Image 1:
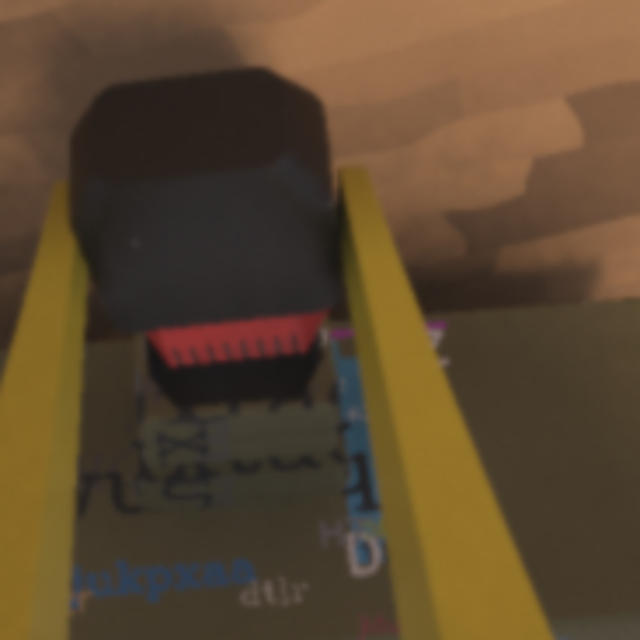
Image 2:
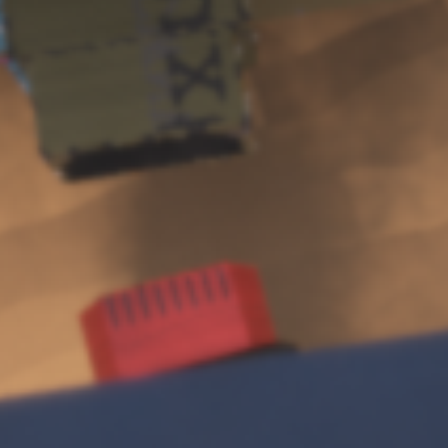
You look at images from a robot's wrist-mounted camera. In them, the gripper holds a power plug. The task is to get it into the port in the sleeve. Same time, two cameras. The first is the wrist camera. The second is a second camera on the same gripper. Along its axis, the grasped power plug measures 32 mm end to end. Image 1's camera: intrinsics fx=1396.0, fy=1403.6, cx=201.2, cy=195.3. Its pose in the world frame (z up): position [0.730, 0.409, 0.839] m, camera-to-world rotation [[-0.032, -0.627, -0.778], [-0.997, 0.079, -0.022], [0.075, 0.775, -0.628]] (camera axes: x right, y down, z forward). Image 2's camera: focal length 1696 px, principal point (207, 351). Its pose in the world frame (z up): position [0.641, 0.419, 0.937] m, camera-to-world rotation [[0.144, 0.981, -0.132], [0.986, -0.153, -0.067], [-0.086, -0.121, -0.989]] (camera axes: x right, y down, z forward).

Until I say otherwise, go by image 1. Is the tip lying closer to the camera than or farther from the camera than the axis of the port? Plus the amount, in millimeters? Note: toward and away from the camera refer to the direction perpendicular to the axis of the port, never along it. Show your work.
Image 1: tip at (235, 307), port at (233, 355)
Image 2: tip at (167, 292), port at (151, 155)
Let g be the gap along the axis, d the offset away from image 1's camera, and s the offset to the right in image 1
s ≈ 0.3 mm
In image 1 it looks 4.9 mm out along the axis: 0.54 g + 0.84 d = 4.9
In image 2 it looks 14.9 mm out along the axis: 0.97 g + 0.25 d = 14.9
Solving: g = 16.6 mm, d = -4.8 mm
Answer: 4.8 mm closer
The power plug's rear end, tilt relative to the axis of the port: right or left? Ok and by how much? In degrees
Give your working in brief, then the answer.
Tip at (235, 307)
30 mm back along its center line: (191, 139)
If it were straight, that would be at (229, 113)
The difference has a component of 38.5 px left
At about 11.49 px/mm, that's 38.5 / 11.49 = 3.4 mm
Its rear end leans asin(3.4 / 30) = 7° that way, so its tip points right
Answer: 7° left
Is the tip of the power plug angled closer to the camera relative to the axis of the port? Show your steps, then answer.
If it were straight, the power plug would be seen about 34° from end-on
It's seen about 30° from end-on
Its rear end leans 34 - 30 = 4° closer to the camera, so its tip points farther from the camera
Answer: no
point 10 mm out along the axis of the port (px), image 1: (232, 306)
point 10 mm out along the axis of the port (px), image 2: (163, 241)
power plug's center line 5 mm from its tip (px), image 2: (179, 335)
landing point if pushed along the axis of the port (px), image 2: (145, 145)
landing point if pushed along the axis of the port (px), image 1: (237, 390)
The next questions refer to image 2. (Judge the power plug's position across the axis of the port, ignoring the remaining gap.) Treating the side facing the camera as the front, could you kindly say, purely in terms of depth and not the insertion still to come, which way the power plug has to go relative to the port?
Toward the back
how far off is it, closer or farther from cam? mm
closer, 4.7 mm
